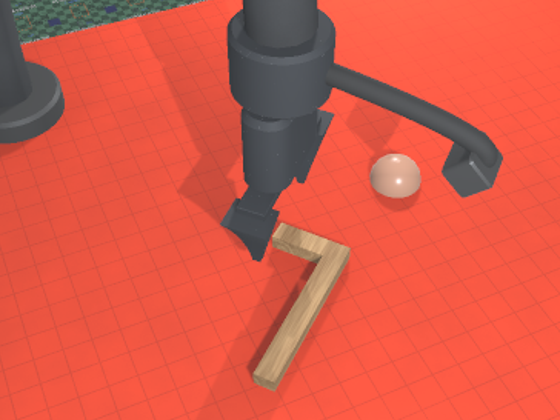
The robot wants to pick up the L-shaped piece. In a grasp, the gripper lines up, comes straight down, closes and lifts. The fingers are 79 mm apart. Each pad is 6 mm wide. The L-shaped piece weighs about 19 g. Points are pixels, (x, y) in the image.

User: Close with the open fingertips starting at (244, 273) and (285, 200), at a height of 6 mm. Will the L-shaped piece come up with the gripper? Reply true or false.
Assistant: false
